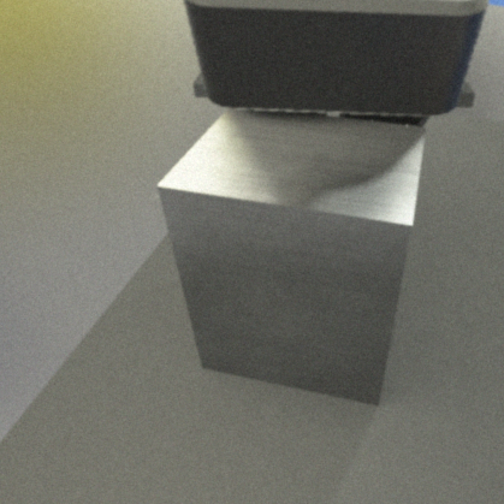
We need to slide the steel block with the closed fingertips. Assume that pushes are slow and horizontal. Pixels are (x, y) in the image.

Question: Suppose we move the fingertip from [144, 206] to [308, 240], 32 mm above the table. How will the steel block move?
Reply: It slides, and turns clockwise by about 55° (seen from above).
